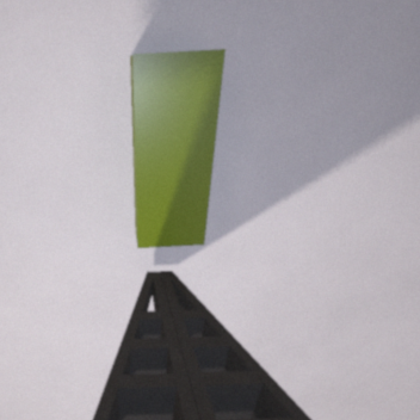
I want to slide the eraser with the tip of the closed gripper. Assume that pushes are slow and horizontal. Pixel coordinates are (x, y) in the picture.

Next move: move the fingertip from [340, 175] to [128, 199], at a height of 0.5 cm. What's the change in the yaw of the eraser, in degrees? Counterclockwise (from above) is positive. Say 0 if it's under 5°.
-50
